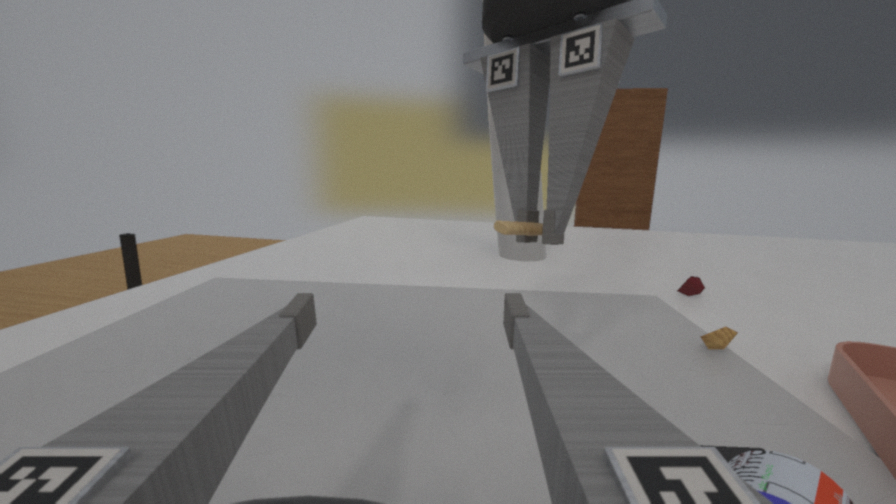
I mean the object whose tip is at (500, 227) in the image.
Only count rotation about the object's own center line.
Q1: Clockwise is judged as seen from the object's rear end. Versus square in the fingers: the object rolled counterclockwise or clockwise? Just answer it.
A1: counterclockwise
